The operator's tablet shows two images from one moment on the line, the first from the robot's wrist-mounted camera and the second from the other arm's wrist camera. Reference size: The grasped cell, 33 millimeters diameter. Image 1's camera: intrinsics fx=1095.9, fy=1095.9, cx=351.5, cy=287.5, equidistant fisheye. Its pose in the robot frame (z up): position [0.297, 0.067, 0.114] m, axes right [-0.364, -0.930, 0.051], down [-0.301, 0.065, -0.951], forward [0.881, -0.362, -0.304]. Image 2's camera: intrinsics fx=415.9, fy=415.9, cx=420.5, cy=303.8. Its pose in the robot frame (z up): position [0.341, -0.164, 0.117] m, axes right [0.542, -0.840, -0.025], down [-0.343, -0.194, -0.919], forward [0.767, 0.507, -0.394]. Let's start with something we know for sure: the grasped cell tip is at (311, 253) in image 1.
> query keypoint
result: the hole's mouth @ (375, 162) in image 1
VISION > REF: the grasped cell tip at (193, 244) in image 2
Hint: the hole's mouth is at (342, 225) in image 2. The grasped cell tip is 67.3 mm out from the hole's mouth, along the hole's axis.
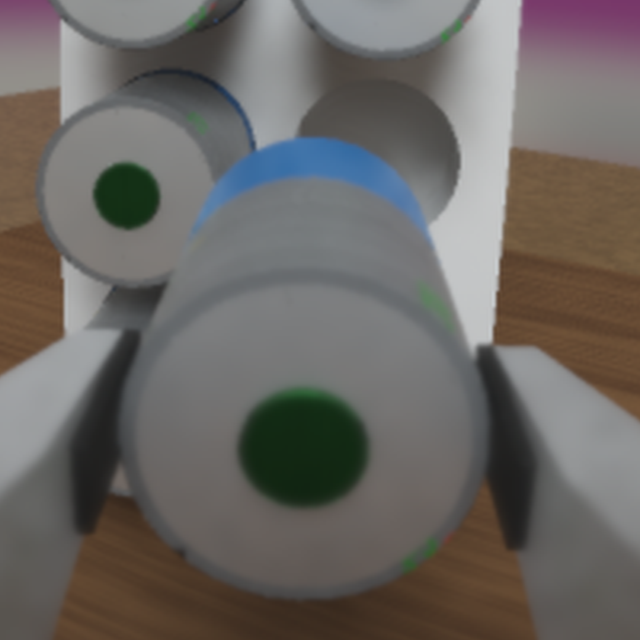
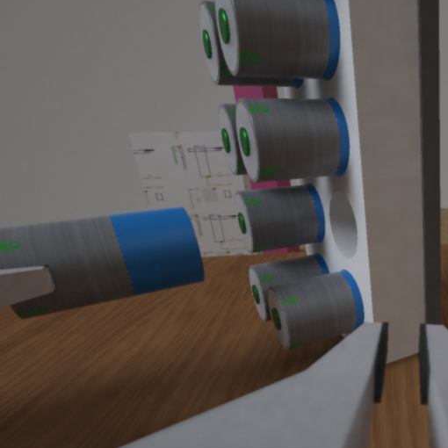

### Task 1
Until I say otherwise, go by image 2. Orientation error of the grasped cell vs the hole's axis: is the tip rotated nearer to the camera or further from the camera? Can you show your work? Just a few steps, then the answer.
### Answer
If it were straight, the grasped cell would be seen about 86° from end-on
It's seen about 83° from end-on
Its tail end leans 86 - 83 = 3° nearer to the camera, so its tip points further from the camera
Answer: further

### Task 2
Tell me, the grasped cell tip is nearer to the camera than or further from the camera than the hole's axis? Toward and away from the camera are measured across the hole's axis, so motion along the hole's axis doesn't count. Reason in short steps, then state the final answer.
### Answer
Tip at (193, 244), hole at (342, 225)
Gap along the axis ≈ 67.3 mm
Pushed straight in, it lands at (336, 223)
Its miss has a component of 5.6 px further from the camera
Scale that way ≈ 0.73 px/mm
Offset = 5.6 / 0.73 = 7.7 mm
Answer: further

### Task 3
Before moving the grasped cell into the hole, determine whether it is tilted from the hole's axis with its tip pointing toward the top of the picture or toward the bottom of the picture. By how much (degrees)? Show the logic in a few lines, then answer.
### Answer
Tip at (193, 244)
30 mm back along its center line: (110, 258)
If it were straight, that would be at (110, 257)
The difference has a component of 1.2 px toward the bottom of the picture
At about 2.59 px/mm, that's 1.2 / 2.59 = 0.5 mm
Its tail end leans asin(0.5 / 30) = 1° that way, so its tip points toward the top of the picture
Answer: up, 1 degree
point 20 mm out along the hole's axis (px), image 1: (373, 183)
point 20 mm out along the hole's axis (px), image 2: (304, 231)
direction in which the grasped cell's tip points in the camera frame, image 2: [0.80, -0.26, 0.55]
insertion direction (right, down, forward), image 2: [0.83, -0.24, 0.50]
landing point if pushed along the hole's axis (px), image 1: (336, 161)
